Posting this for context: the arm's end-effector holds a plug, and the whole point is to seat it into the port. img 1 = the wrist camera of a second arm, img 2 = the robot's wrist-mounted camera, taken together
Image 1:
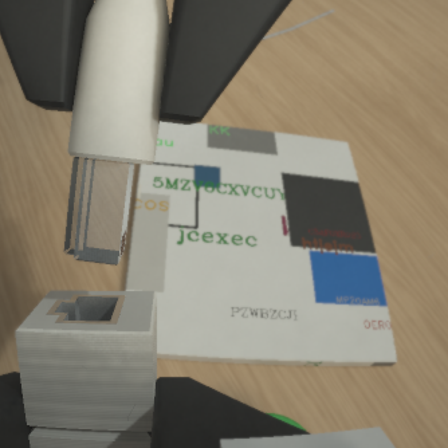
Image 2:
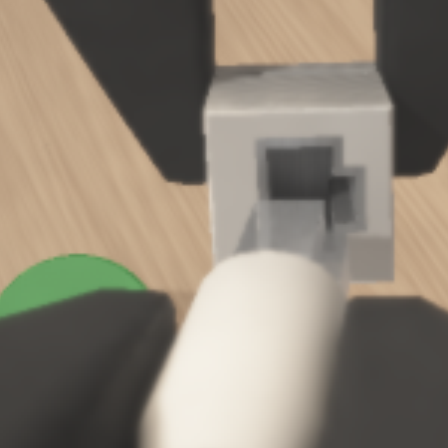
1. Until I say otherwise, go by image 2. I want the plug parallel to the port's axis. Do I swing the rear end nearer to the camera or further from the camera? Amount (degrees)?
1° nearer

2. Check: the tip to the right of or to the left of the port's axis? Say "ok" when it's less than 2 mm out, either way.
ok

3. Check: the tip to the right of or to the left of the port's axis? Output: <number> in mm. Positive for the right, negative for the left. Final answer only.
-1.1

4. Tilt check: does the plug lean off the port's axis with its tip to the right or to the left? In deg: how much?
7° right

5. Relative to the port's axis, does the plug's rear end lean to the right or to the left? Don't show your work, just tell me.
left

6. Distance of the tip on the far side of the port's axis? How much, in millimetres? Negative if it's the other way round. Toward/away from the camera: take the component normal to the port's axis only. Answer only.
2.7

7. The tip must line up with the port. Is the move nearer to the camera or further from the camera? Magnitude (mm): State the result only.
2.7 mm nearer
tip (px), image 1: (100, 255)
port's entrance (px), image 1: (93, 308)
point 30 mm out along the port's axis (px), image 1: (88, 112)
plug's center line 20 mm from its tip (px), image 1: (115, 128)
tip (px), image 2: (293, 254)
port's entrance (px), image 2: (301, 201)
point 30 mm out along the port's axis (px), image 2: (310, 330)
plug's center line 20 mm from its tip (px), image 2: (266, 354)
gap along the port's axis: 7.9 mm
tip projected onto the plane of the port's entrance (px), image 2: (292, 225)
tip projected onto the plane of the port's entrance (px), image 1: (102, 302)
